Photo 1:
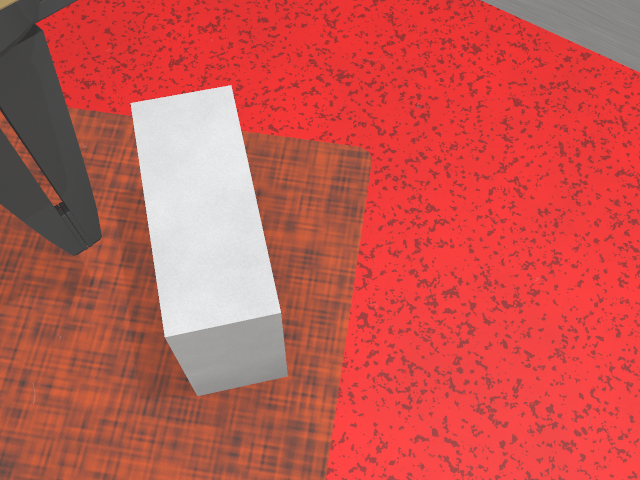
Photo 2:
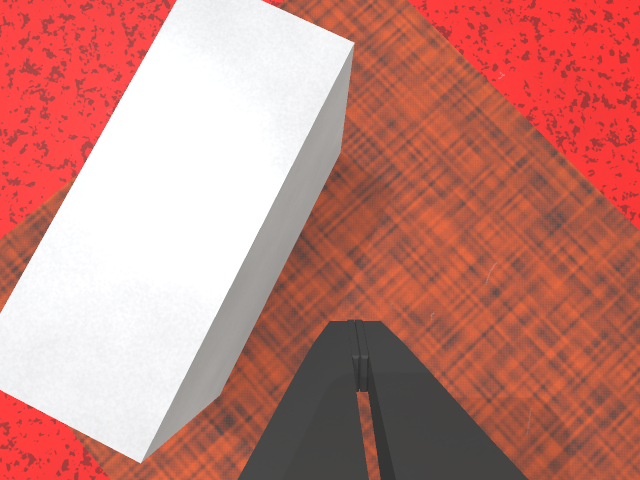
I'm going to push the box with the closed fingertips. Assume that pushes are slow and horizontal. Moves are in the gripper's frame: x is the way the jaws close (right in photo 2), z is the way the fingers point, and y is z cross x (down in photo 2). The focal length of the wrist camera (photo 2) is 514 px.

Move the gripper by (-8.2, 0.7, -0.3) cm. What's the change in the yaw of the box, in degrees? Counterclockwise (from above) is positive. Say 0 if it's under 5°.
-33

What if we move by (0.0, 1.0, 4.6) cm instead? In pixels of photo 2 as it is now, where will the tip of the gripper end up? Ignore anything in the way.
(346, 302)
